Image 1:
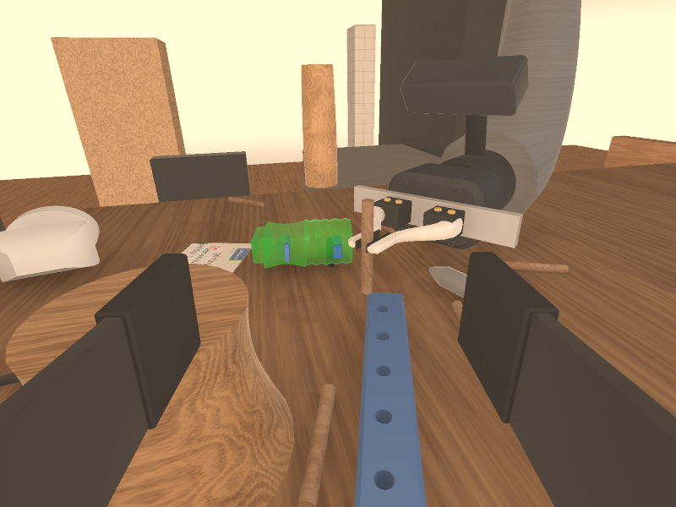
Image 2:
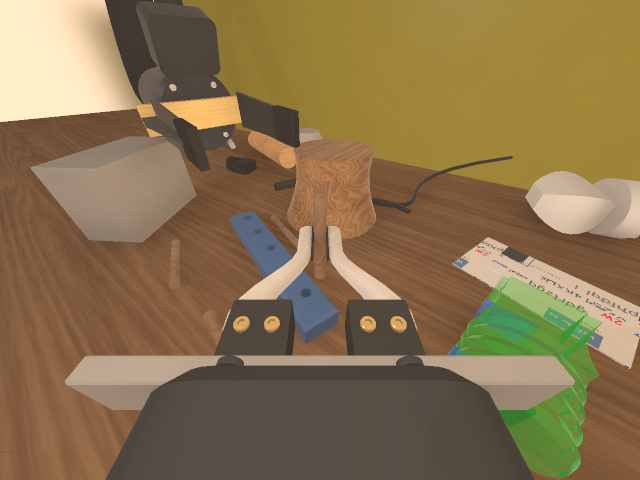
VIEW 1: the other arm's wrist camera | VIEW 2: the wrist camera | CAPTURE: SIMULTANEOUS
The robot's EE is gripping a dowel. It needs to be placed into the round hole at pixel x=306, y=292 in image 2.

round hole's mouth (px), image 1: [382, 309]
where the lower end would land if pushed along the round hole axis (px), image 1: [366, 307]
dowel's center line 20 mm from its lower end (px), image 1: [367, 256]
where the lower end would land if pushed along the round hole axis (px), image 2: [320, 287]
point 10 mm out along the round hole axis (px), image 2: [305, 280]
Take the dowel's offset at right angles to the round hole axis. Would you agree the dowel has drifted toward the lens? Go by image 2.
No
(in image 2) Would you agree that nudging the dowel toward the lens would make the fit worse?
No
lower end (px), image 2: [319, 275]
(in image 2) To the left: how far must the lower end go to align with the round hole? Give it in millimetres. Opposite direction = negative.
+8
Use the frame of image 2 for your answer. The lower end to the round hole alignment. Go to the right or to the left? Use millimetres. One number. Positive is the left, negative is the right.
+8
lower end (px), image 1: [366, 291]
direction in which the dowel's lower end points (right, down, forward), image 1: [0.02, 0.91, 0.41]
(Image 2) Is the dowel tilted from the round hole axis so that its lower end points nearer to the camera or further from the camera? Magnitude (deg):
0 degrees
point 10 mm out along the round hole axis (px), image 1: [383, 292]
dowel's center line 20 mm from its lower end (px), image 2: [319, 246]
